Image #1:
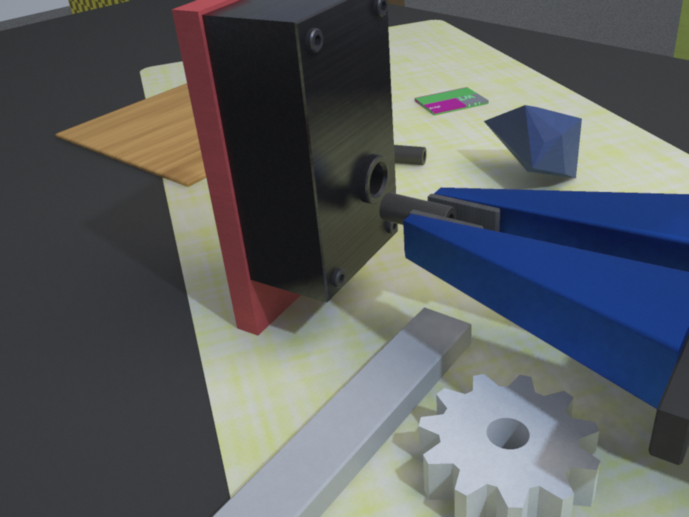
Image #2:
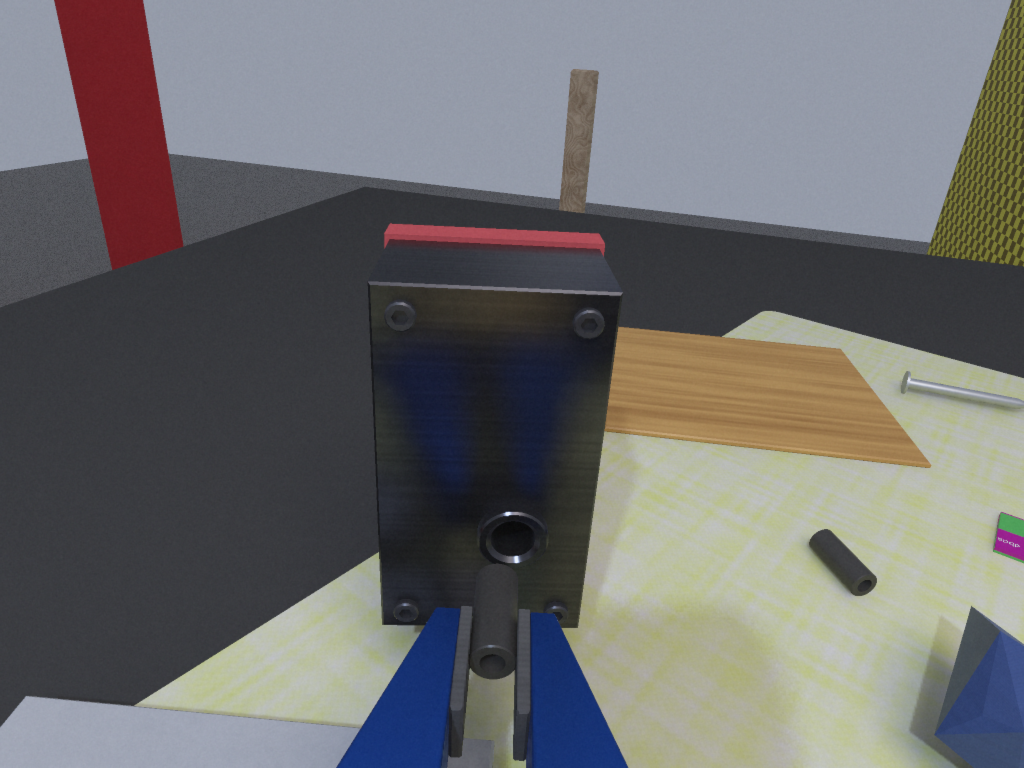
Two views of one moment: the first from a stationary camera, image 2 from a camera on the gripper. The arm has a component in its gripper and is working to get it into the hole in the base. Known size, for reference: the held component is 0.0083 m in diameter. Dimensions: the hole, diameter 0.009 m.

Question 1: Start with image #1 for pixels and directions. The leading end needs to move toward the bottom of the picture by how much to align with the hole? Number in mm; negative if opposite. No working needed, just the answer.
-7

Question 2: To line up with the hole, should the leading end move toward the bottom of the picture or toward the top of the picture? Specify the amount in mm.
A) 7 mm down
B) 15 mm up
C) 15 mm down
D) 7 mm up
D

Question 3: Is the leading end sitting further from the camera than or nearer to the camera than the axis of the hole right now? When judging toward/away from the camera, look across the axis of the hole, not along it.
further
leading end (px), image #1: (387, 206)
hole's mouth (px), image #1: (378, 180)
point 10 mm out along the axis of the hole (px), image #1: (409, 186)
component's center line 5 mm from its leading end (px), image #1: (402, 209)
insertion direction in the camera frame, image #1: [-0.85, -0.22, 0.47]
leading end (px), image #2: (497, 579)
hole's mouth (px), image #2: (513, 542)
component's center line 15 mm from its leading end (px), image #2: (493, 639)
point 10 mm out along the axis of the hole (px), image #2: (514, 577)
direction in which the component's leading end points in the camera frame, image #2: [0.02, -0.44, 0.90]
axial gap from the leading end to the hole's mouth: 4 mm
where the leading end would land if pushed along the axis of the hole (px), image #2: (497, 566)
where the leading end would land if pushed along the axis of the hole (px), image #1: (375, 203)

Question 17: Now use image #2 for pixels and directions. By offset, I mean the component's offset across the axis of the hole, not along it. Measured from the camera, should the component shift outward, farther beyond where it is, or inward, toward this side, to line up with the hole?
Inward
